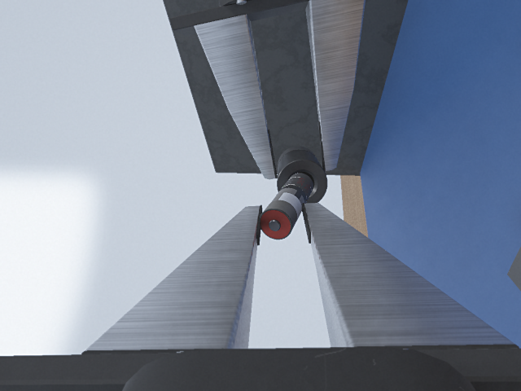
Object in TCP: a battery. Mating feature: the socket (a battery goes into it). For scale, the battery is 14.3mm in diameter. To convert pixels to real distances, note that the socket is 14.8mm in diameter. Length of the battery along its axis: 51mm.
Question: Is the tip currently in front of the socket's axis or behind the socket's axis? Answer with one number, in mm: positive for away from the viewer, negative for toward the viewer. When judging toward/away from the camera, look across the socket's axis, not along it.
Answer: -2.8

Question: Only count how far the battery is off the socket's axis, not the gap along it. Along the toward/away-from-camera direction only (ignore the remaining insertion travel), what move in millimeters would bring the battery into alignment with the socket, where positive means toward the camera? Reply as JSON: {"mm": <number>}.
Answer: {"mm": -2.8}

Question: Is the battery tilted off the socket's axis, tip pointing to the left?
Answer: no

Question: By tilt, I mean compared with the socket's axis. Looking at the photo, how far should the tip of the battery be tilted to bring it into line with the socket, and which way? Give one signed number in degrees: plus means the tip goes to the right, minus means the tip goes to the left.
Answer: -16°
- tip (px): (300, 185)
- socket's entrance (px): (302, 184)
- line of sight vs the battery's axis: 22°
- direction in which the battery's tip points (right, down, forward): [0.32, -0.35, 0.88]
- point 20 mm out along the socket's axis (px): (304, 194)
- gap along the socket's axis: 10.1 mm
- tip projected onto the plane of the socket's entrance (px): (299, 180)
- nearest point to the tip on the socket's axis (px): (303, 189)
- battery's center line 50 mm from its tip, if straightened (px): (308, 219)
